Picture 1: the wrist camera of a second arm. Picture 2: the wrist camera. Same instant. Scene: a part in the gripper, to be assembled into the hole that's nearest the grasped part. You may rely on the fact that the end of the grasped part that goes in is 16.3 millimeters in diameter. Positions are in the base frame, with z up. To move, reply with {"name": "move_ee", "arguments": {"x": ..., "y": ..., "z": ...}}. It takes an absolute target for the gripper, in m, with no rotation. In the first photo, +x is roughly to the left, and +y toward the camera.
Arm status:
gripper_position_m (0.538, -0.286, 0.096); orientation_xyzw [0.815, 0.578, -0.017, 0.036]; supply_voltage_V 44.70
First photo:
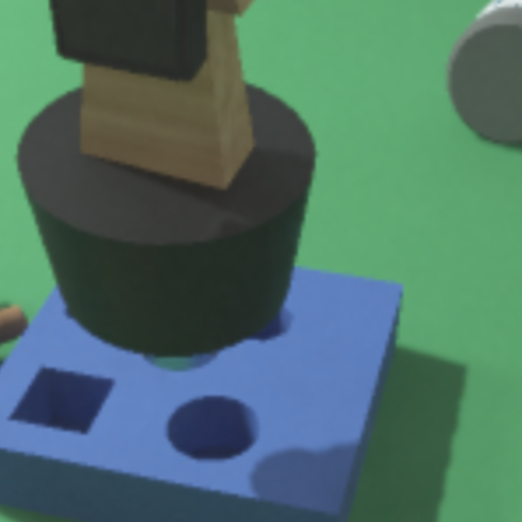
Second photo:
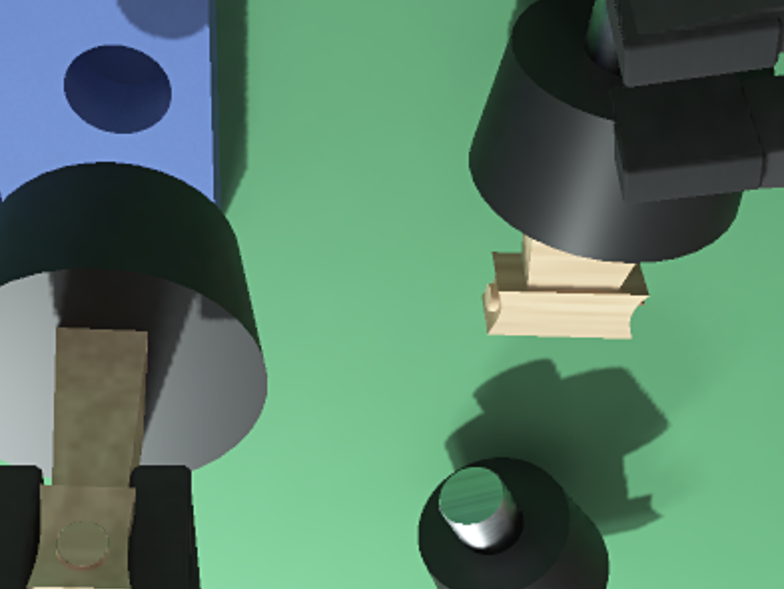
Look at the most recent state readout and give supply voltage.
44.70 V

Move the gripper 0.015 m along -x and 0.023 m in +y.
{"name": "move_ee", "arguments": {"x": 0.523, "y": -0.263, "z": 0.096}}
